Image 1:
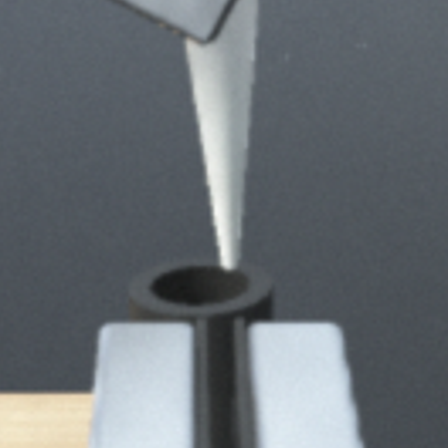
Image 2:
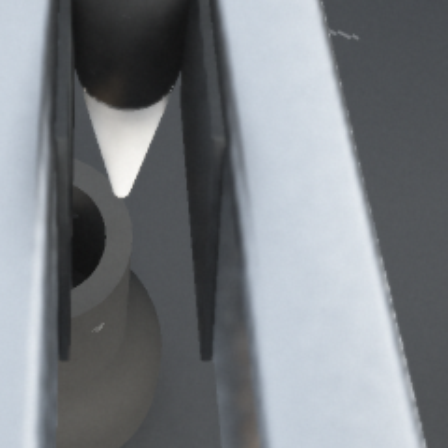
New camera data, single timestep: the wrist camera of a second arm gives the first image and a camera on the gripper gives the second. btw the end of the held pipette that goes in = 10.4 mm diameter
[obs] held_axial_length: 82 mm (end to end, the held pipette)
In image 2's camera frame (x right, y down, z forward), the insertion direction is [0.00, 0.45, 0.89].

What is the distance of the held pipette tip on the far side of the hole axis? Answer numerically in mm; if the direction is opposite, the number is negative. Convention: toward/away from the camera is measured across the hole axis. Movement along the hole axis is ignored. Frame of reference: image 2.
3.7

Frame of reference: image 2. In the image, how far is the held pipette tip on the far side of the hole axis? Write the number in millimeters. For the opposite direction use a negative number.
3.7

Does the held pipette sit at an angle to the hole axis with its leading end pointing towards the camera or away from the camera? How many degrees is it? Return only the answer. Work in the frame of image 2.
0°

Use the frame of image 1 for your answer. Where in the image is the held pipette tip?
[230, 265]

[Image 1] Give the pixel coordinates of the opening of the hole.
[200, 285]

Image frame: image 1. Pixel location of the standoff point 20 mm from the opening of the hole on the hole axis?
[192, 156]

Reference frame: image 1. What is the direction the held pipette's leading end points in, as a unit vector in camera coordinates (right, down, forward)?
[0.05, 0.88, 0.47]

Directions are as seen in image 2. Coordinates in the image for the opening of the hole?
[45, 236]

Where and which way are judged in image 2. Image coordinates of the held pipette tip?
[121, 189]

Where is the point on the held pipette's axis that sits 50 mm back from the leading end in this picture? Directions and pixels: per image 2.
[130, 11]

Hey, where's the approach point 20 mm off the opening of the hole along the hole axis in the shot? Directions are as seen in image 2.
[41, 182]

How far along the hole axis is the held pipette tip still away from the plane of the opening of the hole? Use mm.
6.6 mm

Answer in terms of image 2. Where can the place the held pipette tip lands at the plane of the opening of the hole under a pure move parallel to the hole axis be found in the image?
[120, 206]

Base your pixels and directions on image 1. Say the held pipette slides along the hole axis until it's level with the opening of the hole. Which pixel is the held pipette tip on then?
[232, 308]
